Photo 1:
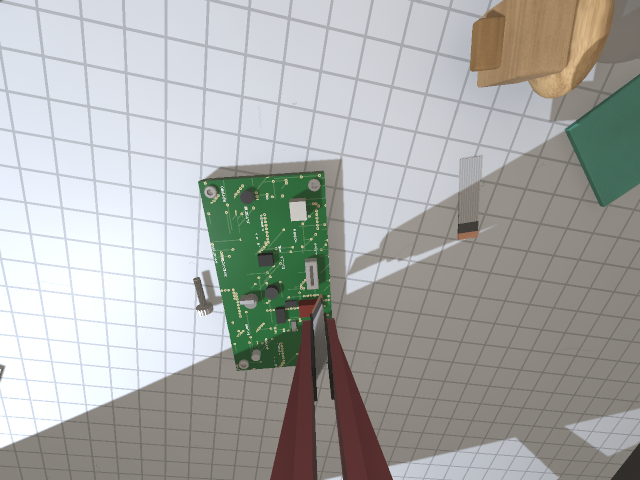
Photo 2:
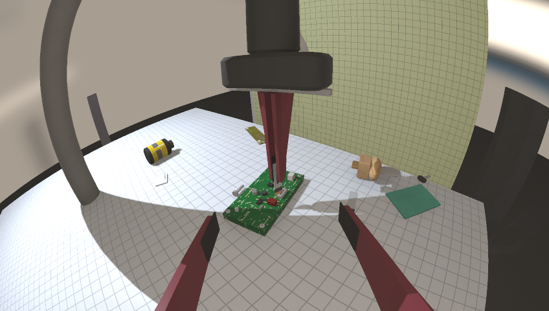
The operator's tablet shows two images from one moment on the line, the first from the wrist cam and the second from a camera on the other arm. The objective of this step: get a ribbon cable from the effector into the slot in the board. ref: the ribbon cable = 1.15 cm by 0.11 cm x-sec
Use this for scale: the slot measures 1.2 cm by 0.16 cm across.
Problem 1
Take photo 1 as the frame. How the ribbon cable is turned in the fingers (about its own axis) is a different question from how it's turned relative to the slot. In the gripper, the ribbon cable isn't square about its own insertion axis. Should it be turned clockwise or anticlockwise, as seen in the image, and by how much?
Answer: anticlockwise, 27°
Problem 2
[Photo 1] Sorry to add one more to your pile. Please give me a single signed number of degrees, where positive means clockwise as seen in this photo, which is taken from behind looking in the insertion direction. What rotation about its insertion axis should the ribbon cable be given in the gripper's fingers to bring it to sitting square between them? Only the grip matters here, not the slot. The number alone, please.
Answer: -27
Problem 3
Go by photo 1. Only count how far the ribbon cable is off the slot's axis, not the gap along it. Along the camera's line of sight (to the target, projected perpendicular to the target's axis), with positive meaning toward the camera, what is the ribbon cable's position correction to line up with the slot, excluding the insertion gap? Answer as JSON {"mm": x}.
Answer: {"mm": 12.6}
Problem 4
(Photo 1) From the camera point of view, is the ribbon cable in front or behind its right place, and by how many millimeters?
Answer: Behind, 12.6 mm
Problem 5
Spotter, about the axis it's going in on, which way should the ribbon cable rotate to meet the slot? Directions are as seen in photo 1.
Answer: Counterclockwise
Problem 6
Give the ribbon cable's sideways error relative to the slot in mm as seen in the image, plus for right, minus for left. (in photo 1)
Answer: +1.7 mm
